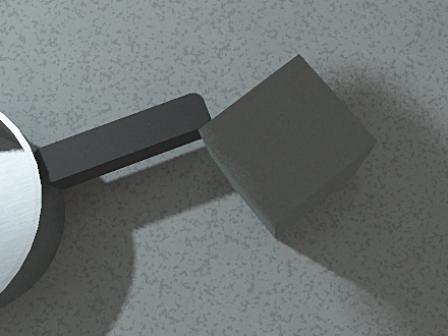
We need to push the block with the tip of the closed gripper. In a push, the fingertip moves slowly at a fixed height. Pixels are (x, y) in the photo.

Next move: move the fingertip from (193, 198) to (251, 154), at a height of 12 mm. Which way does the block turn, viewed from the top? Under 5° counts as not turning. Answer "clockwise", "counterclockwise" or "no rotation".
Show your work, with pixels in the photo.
In the photo, it goes mostly right.
The center of mass is at (285, 155). Projected to the push's height, it's at (285, 165).
The push's line passes above the center of mass.
Pushing right, above the center of mass, turns it clockwise.
Answer: clockwise
